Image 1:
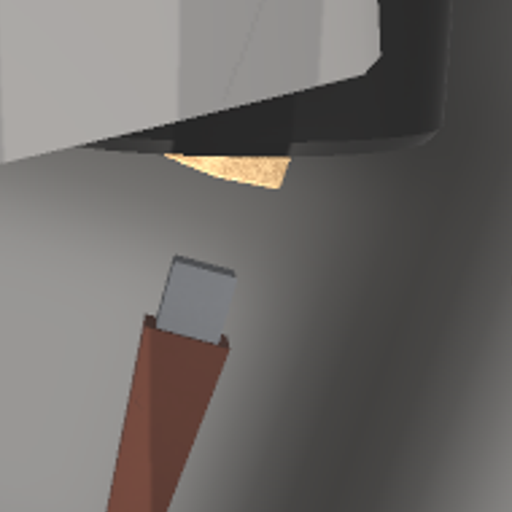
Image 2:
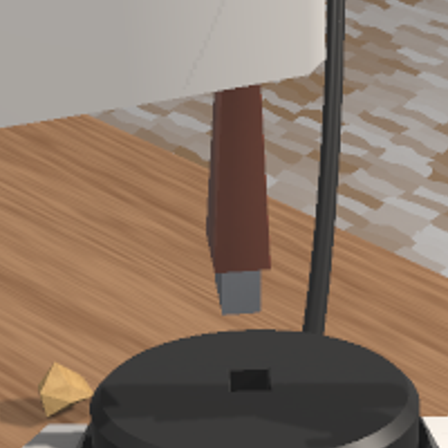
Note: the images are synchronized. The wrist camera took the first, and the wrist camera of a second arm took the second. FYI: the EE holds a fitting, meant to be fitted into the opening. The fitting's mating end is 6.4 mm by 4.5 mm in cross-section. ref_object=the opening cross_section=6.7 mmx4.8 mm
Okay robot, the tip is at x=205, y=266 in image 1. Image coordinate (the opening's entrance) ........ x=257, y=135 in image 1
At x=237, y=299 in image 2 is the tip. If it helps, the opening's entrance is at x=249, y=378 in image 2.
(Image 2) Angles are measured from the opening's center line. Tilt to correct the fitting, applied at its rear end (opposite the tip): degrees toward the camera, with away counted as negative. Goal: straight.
-14°
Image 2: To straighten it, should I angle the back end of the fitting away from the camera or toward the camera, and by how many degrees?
Away from the camera, 14 degrees
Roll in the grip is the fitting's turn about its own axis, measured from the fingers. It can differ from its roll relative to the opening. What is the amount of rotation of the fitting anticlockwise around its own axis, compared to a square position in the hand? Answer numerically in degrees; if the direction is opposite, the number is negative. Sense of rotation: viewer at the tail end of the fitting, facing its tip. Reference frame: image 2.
+2
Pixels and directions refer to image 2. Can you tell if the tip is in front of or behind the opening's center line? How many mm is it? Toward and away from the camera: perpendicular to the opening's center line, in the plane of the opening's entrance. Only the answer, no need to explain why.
In front, 4.9 mm
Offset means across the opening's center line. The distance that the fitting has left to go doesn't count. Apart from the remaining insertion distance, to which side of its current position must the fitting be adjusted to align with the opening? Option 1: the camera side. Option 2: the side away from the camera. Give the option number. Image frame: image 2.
2
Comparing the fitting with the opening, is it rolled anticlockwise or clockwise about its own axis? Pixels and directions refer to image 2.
Anticlockwise
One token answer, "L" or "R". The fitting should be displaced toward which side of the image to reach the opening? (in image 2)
R
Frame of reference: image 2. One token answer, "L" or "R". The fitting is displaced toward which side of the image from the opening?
L
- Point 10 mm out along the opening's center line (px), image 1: x=253, y=237
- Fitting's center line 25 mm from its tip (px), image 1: x=138, y=498
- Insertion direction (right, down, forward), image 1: [0.01, -0.95, -0.32]
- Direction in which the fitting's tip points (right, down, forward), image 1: [0.26, -0.92, -0.31]
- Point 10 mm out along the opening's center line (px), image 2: x=247, y=304
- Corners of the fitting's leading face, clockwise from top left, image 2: x=215, y=285, x=252, y=282, x=260, y=313, x=222, y=316
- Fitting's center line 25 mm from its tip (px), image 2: x=238, y=104
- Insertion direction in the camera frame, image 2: [0.01, 0.90, 0.44]
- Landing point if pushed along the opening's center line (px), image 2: x=240, y=395
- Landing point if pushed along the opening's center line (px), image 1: x=209, y=136
